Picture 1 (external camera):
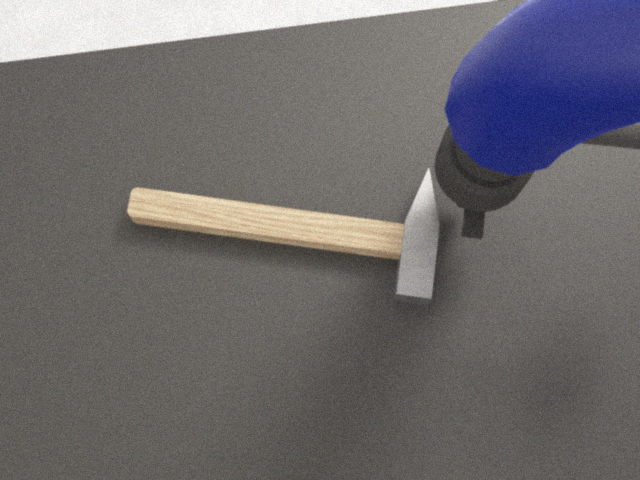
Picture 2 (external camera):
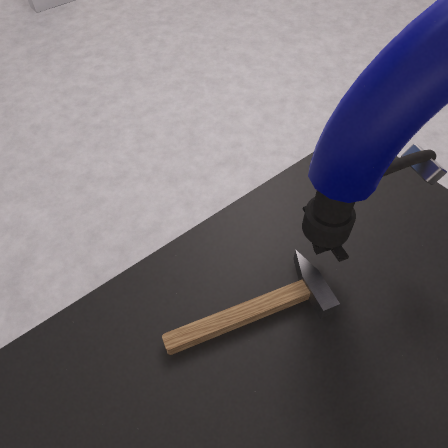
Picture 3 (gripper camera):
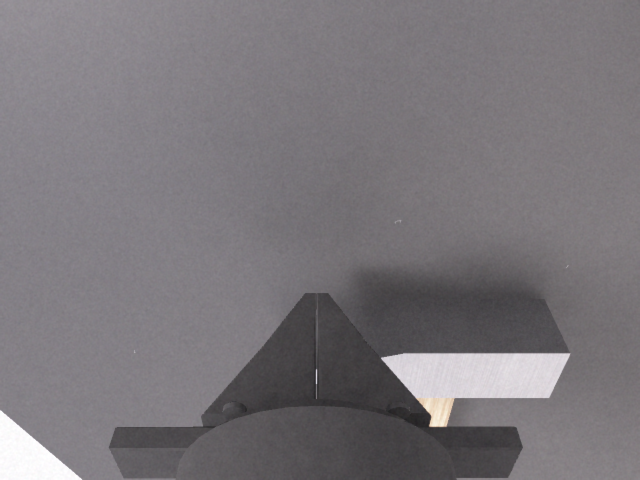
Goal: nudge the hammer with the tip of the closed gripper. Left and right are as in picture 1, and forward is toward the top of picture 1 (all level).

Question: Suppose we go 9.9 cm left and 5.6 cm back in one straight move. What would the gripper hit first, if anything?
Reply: The hammer
